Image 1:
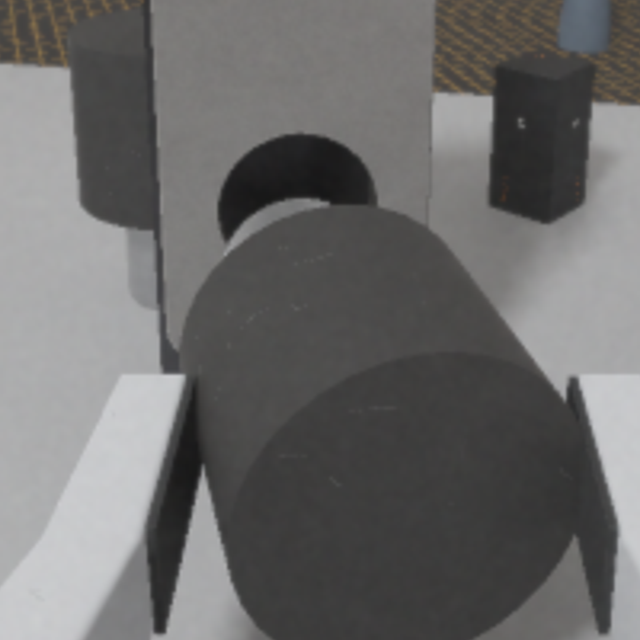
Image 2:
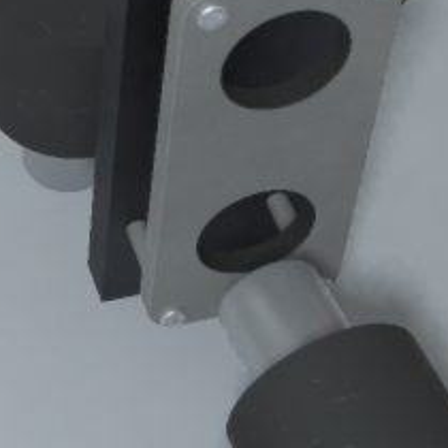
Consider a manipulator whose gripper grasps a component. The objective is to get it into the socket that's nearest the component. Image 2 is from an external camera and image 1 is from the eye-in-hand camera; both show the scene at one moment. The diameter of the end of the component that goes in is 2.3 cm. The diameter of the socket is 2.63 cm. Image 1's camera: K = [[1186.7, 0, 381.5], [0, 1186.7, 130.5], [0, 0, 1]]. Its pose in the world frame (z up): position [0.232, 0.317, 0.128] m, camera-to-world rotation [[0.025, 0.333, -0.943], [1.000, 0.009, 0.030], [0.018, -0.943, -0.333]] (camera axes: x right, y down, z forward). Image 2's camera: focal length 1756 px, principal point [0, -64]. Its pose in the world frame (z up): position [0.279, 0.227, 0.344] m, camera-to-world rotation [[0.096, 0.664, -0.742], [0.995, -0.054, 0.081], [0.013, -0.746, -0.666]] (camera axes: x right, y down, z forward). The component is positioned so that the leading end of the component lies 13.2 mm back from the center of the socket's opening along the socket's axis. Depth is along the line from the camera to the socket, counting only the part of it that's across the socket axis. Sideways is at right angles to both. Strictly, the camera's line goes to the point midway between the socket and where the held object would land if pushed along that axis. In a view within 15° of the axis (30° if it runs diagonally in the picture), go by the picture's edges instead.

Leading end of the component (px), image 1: [293, 262]
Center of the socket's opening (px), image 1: [298, 209]
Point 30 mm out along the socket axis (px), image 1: [322, 290]
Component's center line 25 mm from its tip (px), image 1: [332, 344]
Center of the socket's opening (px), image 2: [256, 232]
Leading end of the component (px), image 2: [266, 293]
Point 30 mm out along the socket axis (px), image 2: [309, 347]
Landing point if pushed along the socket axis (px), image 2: [243, 244]
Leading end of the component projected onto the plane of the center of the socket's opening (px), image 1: [284, 228]
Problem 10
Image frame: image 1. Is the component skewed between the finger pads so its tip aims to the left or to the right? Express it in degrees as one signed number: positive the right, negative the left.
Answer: -16.5
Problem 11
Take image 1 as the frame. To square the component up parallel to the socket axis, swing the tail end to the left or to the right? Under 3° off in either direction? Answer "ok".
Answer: Left
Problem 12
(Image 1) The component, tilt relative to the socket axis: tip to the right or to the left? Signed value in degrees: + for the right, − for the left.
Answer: -5.4
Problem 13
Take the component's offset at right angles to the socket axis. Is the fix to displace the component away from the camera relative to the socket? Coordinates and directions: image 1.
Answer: No
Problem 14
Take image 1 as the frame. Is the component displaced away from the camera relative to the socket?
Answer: Yes
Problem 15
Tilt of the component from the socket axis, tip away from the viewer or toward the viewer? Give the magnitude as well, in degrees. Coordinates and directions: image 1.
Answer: Toward, 3.4°
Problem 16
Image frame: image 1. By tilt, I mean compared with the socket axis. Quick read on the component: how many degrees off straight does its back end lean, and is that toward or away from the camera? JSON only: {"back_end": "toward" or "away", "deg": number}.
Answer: {"back_end": "away", "deg": 3.4}
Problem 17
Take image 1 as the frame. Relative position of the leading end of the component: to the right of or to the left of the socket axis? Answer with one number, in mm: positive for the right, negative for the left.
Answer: -3
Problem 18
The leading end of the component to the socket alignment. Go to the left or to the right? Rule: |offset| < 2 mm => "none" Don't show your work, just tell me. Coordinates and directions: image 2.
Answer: Right
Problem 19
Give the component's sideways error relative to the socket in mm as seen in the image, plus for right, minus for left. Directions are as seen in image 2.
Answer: -3 mm
